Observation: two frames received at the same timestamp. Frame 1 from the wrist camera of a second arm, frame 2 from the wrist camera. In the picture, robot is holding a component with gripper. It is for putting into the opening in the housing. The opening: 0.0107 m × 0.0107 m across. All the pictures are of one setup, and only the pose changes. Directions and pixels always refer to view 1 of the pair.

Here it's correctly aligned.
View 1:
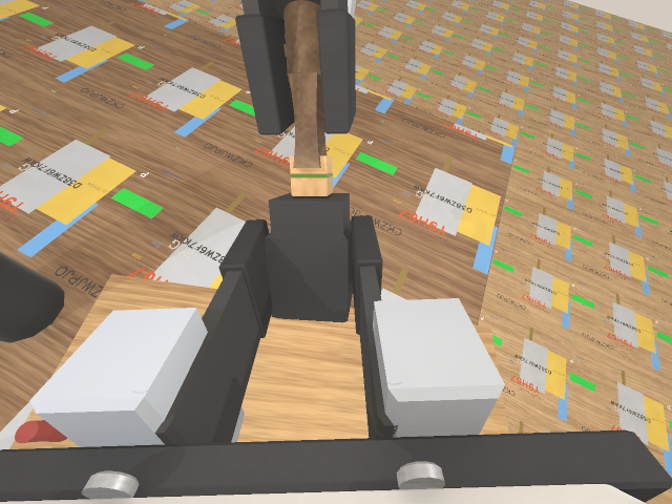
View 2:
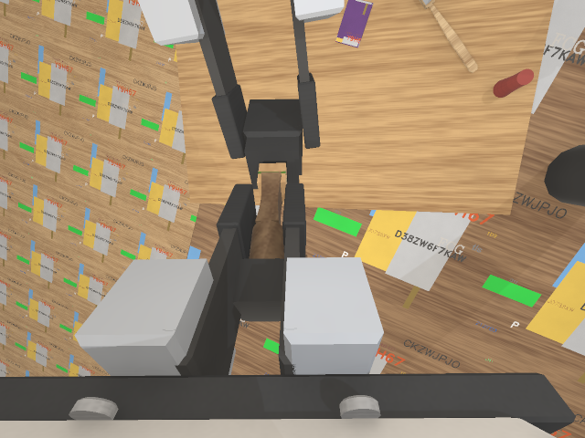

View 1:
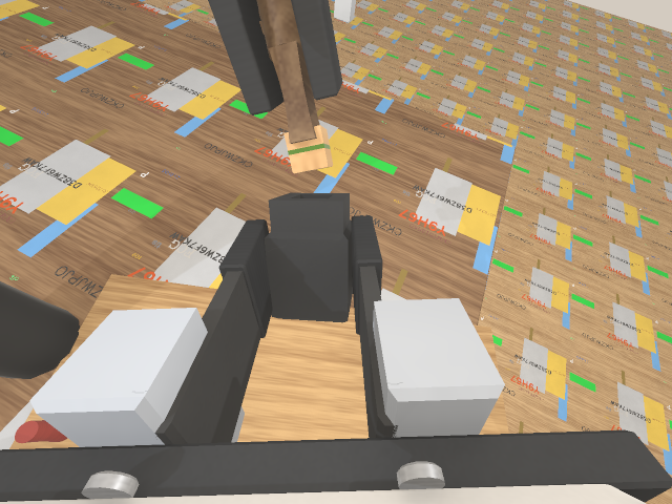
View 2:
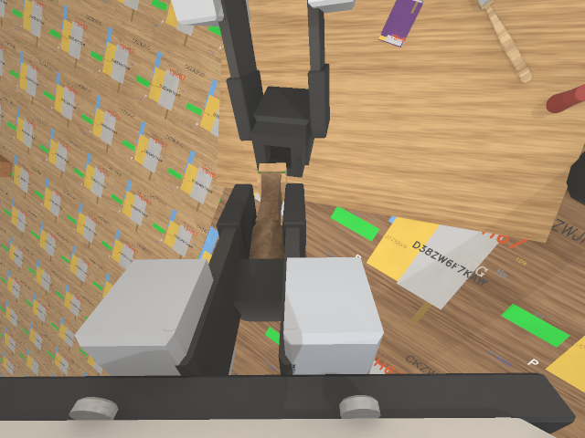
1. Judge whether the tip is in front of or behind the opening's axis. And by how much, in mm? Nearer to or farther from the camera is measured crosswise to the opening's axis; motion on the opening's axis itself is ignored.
1.5 mm behind
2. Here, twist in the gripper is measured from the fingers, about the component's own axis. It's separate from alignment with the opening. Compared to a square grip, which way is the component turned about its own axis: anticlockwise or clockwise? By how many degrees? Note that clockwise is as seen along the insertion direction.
0.0°
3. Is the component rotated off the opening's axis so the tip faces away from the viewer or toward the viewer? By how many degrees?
1.8° toward
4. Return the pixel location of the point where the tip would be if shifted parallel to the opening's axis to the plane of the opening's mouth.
[314, 195]
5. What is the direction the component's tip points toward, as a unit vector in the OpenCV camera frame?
[0.18, 0.94, 0.29]
